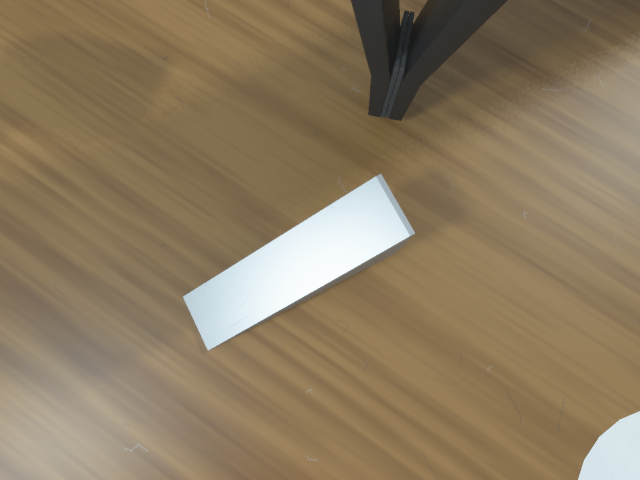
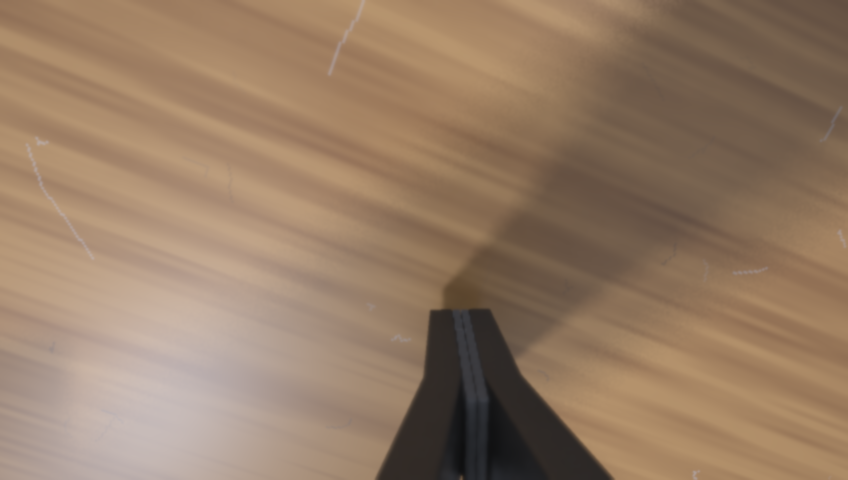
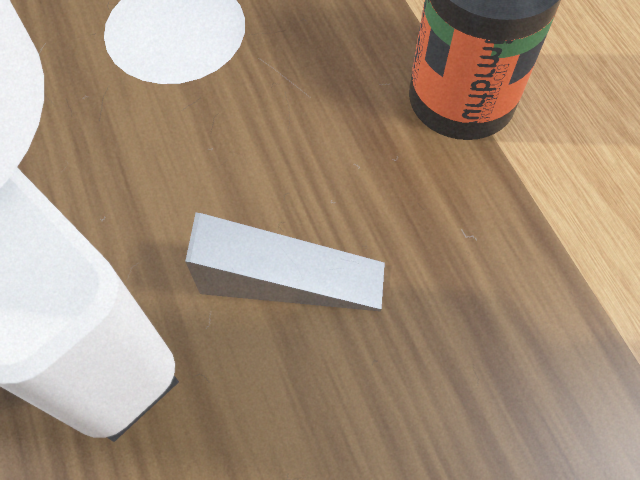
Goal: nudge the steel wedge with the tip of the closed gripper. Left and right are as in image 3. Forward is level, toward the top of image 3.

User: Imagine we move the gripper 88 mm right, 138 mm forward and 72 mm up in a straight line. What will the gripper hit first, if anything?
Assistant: The steel wedge
